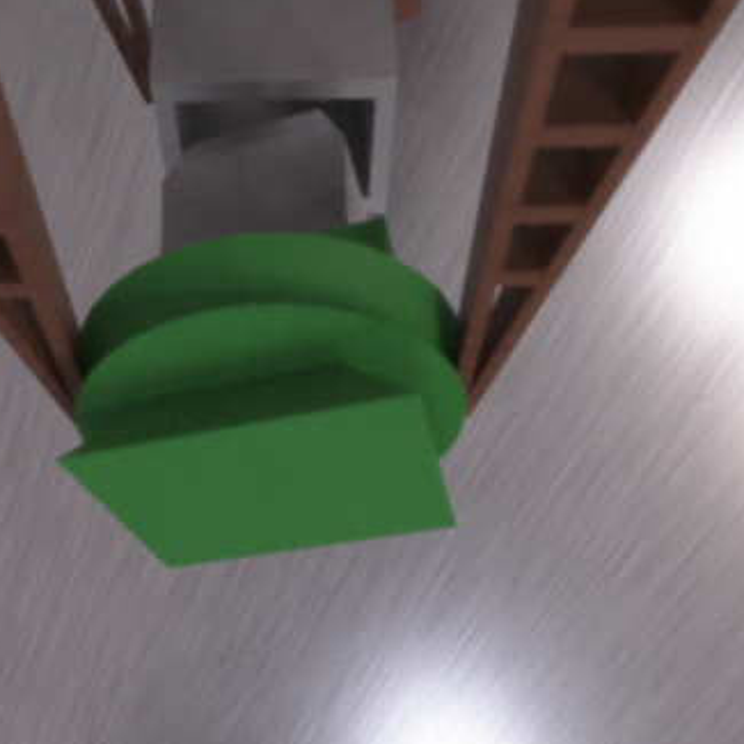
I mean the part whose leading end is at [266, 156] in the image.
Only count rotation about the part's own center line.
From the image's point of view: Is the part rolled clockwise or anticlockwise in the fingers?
Anticlockwise
